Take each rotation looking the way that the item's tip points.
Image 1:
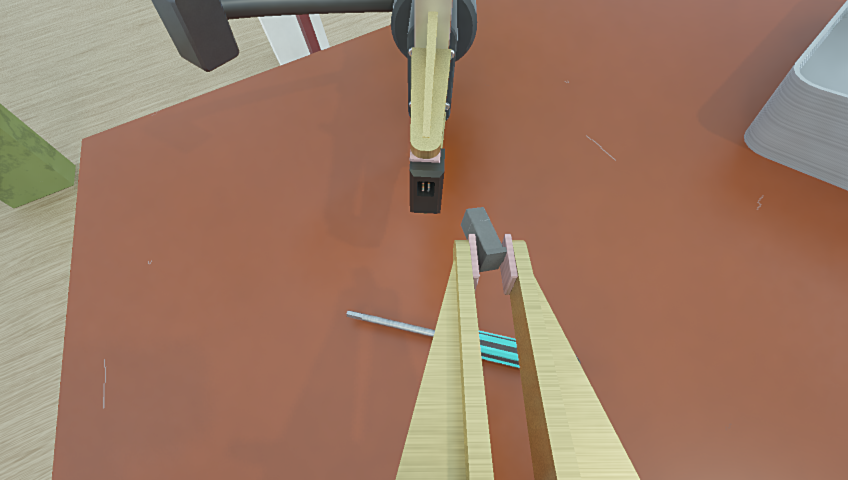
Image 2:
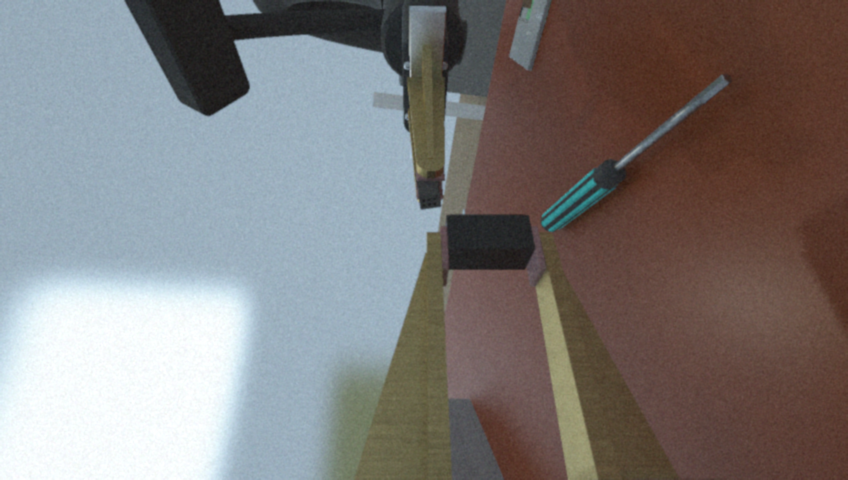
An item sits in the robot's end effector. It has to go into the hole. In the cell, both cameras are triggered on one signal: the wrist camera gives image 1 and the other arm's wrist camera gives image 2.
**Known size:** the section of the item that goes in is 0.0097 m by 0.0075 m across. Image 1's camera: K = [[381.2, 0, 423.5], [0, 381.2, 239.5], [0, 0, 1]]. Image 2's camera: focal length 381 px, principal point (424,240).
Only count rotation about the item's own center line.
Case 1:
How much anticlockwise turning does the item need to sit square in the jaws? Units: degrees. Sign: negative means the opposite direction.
+8
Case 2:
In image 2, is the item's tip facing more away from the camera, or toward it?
Toward
